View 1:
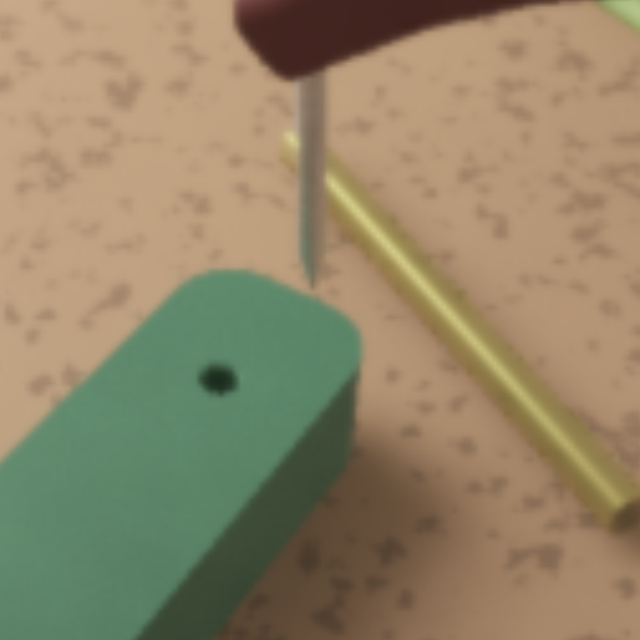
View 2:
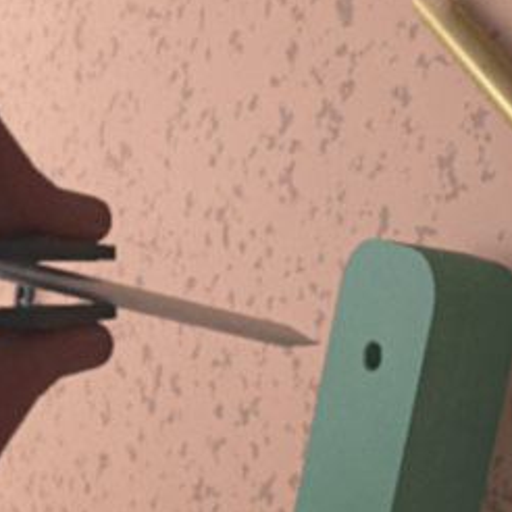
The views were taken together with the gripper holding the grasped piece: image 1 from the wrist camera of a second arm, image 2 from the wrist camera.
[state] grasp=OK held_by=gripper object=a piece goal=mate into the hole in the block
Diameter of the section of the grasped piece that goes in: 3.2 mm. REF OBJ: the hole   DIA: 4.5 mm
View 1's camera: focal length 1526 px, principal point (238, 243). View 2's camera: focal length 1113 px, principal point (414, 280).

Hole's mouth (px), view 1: (220, 378)
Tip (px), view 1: (312, 288)
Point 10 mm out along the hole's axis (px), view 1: (222, 316)
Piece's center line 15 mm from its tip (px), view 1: (311, 165)
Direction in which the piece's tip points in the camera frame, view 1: [0.03, 0.85, 0.52]
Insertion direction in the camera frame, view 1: [-0.03, 0.75, 0.66]
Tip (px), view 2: (316, 343)
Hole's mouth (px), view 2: (372, 356)
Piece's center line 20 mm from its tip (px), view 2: (182, 311)
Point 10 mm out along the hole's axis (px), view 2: (318, 351)
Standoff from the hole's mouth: 17 mm
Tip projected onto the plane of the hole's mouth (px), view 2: (411, 352)
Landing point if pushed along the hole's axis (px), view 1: (303, 396)

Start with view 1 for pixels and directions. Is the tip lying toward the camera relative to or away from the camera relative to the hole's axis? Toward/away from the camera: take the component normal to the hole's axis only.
Toward

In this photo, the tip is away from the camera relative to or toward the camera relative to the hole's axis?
Toward

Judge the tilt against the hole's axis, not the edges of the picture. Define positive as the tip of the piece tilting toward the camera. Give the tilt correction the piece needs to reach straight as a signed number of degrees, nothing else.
-10

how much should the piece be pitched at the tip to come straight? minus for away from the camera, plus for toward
-10°

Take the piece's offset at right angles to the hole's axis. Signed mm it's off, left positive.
-10 mm

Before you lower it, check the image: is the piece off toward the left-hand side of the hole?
No

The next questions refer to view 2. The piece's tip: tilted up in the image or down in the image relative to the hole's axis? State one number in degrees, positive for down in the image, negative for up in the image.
8
